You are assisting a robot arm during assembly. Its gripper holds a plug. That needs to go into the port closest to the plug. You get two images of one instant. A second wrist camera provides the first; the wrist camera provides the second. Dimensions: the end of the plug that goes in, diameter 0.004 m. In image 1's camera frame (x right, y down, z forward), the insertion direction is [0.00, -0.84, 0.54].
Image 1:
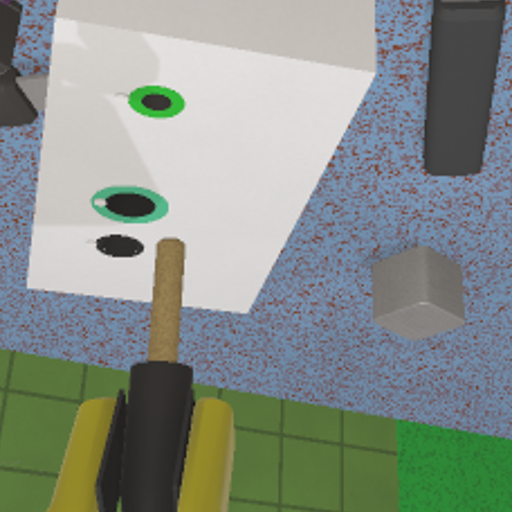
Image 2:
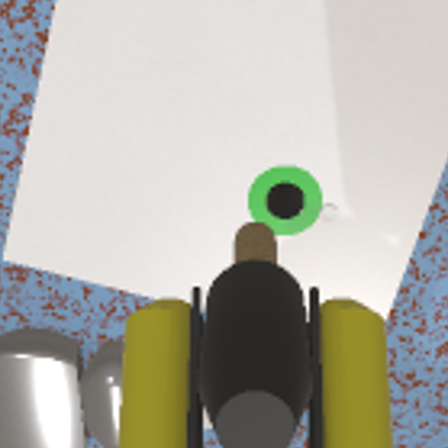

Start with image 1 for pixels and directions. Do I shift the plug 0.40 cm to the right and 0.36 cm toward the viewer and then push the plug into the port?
No. That move goes the wrong way. Tilt the plug's back end 6° toward the viewer, pivoting on its tip. Shift the plug 0.40 cm to the left and 0.36 cm toward the viewer. Then guide it straight in.
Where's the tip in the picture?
[171, 241]
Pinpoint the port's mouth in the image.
[156, 102]
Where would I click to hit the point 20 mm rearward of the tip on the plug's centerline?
[160, 384]
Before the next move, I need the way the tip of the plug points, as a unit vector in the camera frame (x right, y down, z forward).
[0.00, -0.89, 0.45]
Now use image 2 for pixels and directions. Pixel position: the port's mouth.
[285, 200]
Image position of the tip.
[255, 239]
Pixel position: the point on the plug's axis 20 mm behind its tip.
[255, 315]
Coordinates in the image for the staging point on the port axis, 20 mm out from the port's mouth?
[289, 278]
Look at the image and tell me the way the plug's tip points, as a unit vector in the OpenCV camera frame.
[0.00, -0.41, 0.91]
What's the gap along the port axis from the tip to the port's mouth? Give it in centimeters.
2.05 cm
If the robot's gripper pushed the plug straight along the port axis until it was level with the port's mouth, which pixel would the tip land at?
[255, 163]
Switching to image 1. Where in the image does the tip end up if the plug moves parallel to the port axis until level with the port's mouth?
[182, 118]
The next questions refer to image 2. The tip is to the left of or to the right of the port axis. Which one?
left
